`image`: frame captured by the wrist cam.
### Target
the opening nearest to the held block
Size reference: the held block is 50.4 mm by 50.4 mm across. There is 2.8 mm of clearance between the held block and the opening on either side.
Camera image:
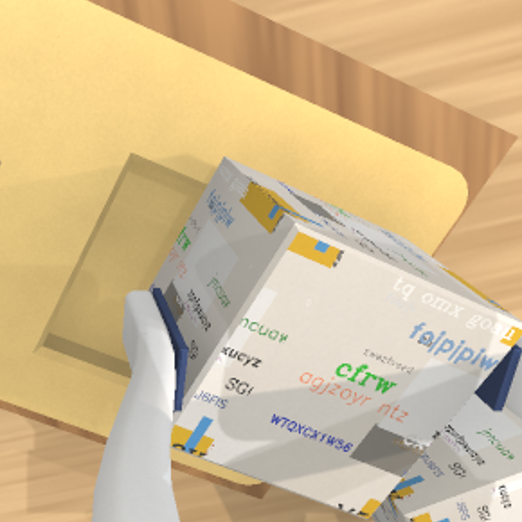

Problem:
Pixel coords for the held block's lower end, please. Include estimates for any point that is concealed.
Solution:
(258,284)
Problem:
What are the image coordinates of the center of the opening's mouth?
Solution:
(182,299)
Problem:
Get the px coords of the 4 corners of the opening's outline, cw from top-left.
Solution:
(134,162), (331,245), (222,415), (42,349)
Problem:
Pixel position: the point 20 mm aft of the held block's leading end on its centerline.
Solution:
(286,321)
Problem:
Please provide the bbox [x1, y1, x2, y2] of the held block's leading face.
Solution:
[128, 160, 397, 392]
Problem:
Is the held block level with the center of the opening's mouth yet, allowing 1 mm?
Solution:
no
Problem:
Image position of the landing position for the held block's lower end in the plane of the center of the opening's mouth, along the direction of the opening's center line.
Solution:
(251,275)
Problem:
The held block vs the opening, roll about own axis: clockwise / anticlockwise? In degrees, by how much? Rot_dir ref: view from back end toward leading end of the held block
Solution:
clockwise, 0.8°
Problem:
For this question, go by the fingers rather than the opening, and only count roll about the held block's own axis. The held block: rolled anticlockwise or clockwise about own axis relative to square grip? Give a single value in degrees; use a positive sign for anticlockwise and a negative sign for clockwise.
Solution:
-23.4
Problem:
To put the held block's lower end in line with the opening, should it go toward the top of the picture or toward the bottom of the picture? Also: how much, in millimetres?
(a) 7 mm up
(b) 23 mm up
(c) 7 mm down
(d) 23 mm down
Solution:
c
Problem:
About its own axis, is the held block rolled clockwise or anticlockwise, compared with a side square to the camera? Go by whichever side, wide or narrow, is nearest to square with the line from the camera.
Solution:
anticlockwise
